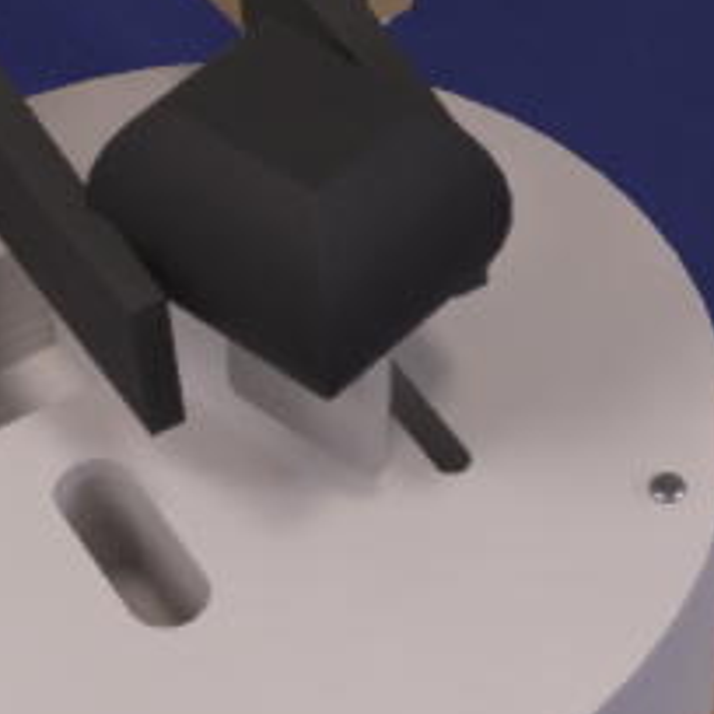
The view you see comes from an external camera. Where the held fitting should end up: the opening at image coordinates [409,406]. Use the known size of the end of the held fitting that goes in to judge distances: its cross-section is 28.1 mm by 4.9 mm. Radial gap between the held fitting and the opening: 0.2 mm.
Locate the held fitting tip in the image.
[308, 424]
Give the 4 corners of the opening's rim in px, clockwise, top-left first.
[342, 351], [374, 336], [478, 462], [445, 479]
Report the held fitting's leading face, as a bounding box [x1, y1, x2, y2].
[226, 369, 393, 481]
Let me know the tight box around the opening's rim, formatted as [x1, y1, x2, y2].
[342, 336, 478, 479]
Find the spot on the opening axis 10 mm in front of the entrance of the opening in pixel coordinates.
[405, 357]
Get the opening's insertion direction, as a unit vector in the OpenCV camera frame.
[0.09, 0.60, 0.80]
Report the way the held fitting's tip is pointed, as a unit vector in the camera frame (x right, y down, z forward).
[0.05, 0.61, 0.79]
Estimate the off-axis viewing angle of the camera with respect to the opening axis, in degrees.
41.1°
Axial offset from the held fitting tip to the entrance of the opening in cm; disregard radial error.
0.73 cm
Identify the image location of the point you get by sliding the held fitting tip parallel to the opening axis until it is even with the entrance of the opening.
[312, 459]
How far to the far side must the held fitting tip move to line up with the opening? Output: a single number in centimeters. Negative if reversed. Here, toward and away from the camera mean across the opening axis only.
0.79
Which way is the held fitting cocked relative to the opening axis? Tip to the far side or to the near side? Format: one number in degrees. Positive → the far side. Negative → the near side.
-1.1
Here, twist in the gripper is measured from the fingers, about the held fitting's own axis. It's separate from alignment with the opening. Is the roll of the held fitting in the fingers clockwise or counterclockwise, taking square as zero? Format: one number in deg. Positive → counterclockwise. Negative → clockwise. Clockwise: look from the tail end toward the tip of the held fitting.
19.7
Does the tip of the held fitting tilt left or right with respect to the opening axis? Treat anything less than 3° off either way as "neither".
neither
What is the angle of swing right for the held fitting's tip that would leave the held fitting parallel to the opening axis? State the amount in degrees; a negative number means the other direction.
2.2
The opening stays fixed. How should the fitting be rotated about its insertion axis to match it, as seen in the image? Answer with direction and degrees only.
clockwise 18.3 degrees
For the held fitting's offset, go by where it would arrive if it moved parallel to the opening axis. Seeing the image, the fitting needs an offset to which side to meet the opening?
The right
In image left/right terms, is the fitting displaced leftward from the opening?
Yes
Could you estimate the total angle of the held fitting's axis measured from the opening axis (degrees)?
2.4°
